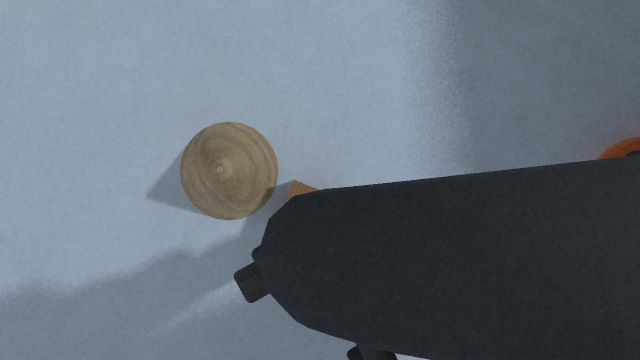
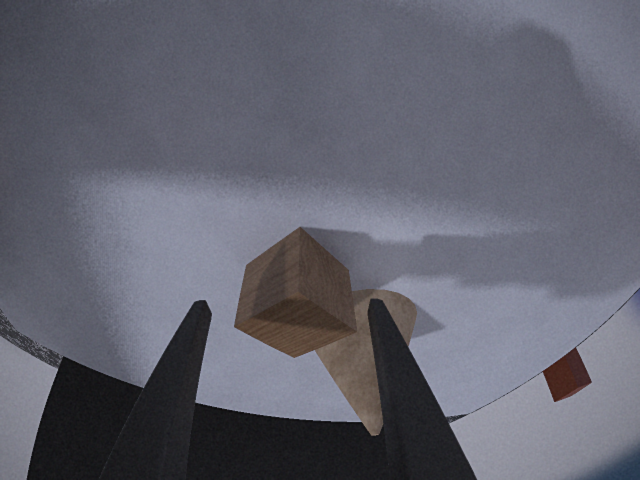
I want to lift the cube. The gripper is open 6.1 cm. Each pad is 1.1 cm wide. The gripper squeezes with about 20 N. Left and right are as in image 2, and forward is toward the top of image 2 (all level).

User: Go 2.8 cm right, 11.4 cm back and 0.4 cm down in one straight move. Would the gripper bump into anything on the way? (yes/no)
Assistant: yes
